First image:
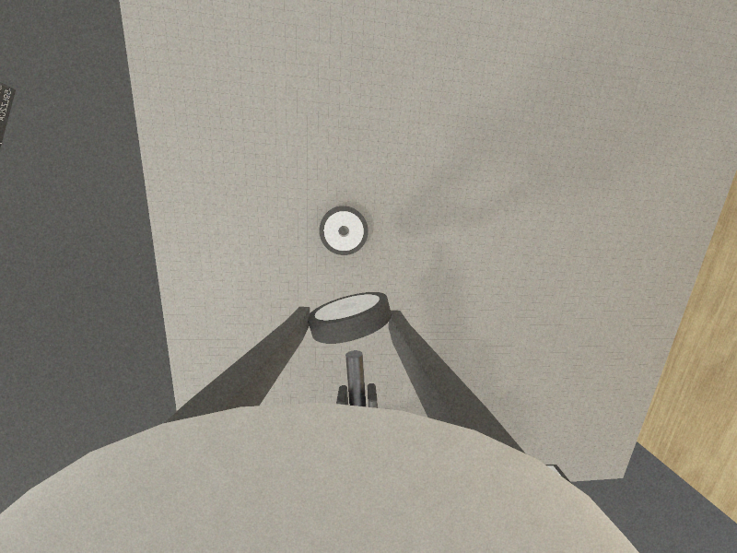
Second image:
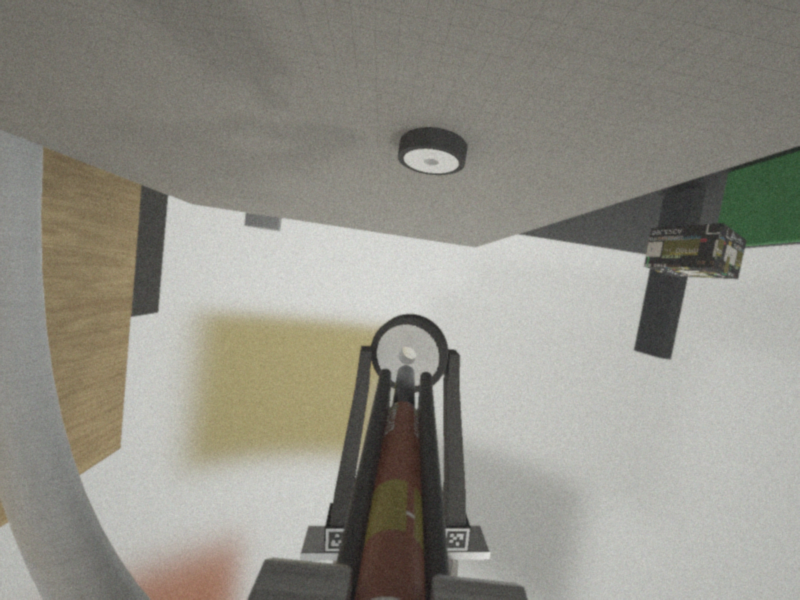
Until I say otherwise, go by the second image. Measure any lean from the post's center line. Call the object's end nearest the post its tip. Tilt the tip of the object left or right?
Right
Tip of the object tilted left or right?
Left
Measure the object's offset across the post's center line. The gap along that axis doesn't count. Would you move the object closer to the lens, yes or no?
No
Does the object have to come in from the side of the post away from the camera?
No
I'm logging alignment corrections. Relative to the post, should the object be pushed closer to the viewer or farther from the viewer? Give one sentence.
It should be pushed farther from the viewer.
